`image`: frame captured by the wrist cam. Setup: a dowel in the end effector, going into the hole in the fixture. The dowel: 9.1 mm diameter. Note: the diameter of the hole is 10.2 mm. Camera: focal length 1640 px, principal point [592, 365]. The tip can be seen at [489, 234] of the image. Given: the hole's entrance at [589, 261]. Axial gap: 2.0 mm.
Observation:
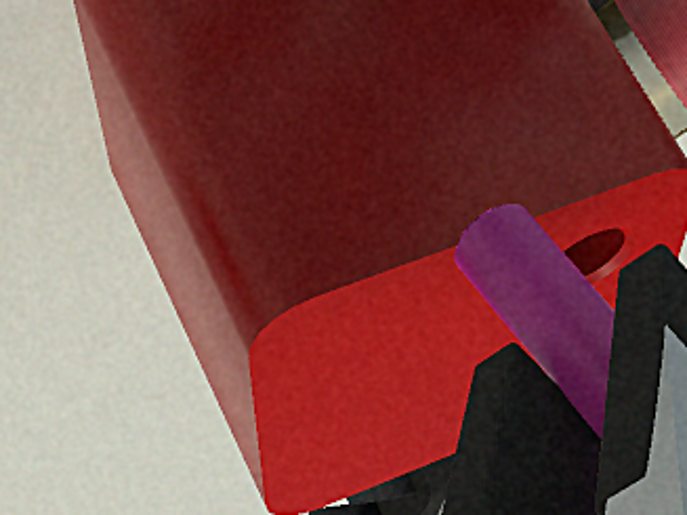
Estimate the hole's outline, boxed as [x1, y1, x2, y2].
[550, 233, 628, 288]
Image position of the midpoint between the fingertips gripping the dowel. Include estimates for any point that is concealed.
[631, 377]
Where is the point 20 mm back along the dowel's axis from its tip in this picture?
[604, 370]
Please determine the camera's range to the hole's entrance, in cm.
19.0 cm
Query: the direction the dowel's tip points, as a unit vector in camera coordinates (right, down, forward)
[-0.59, -0.69, 0.41]
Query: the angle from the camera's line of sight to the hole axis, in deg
65 degrees
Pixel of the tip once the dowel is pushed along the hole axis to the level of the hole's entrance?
[480, 219]
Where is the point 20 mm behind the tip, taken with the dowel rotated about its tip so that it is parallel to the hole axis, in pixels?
[577, 392]
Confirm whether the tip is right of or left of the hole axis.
left
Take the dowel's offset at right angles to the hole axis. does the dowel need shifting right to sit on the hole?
yes
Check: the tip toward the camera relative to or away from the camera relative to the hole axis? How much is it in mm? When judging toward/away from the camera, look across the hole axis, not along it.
toward, 21.9 mm
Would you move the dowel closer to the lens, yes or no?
No
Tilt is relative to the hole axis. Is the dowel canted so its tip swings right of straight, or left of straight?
Left
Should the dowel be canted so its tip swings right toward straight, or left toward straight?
Right
